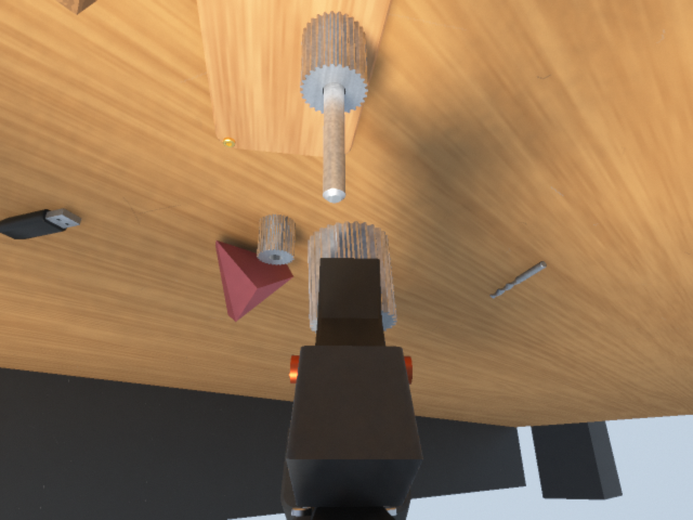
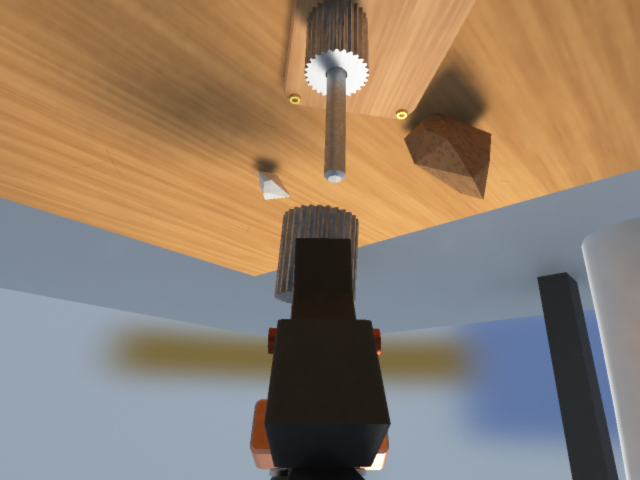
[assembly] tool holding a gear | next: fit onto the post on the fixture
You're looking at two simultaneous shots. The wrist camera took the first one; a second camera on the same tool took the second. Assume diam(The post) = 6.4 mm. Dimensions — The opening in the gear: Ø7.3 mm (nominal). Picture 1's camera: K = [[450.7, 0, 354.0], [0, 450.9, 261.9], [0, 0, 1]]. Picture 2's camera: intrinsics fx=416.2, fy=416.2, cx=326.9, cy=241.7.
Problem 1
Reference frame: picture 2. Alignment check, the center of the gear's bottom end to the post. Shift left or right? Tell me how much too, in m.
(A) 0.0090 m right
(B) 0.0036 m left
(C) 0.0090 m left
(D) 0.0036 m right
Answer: D

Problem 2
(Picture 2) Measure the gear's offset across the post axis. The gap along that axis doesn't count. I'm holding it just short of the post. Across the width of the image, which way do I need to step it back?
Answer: To the right.

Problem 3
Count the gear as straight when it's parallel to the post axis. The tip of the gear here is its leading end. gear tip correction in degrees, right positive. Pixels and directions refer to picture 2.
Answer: -3

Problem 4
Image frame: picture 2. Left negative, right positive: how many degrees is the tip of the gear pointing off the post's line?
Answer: 3°

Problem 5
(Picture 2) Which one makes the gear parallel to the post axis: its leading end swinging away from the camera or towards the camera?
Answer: away

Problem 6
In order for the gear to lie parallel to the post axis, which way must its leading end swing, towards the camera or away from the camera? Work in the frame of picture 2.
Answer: away

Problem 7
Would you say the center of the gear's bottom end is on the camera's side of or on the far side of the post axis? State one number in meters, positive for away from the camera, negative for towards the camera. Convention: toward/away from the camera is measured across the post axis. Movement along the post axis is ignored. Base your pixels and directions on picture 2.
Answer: -0.0002

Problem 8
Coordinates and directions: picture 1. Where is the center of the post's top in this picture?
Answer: (334, 199)

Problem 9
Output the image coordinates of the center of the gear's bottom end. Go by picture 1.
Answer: (348, 242)

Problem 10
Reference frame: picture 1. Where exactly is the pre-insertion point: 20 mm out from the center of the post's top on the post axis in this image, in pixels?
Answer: (334, 264)

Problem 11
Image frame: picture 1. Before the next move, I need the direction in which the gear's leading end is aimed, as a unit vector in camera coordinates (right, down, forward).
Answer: [-0.07, -0.89, 0.45]

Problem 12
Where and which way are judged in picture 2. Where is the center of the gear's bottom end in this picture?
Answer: (321, 220)

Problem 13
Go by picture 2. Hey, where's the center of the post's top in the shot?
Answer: (334, 179)

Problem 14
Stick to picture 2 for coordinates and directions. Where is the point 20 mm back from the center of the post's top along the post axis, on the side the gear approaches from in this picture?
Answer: (333, 242)

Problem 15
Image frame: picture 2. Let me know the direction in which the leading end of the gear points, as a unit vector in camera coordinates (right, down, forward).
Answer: [0.07, -0.94, 0.33]

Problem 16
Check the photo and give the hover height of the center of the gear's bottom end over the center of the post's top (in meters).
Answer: 0.0135

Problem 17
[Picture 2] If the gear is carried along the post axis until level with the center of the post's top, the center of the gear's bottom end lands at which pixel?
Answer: (322, 178)

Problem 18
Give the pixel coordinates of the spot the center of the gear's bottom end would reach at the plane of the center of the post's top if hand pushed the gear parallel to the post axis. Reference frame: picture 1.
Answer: (347, 199)

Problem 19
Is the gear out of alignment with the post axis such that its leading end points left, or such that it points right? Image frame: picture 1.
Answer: left

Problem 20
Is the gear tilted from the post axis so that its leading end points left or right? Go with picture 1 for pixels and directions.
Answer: left
